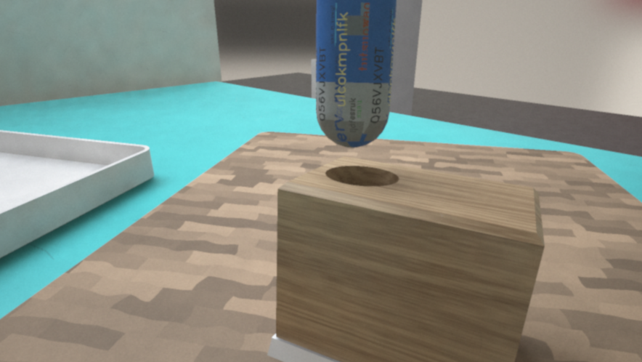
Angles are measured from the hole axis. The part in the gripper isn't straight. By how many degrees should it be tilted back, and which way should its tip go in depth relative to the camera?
2°, tip away from the camera

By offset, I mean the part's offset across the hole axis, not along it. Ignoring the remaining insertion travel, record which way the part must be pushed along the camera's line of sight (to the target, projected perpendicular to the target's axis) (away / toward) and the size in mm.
Toward, 3.4 mm

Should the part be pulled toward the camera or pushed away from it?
pulled

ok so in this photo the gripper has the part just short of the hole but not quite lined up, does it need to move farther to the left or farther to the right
farther to the right

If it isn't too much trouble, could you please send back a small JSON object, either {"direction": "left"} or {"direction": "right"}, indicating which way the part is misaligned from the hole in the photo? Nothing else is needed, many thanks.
{"direction": "left"}

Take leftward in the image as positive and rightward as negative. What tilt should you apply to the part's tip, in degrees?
2°
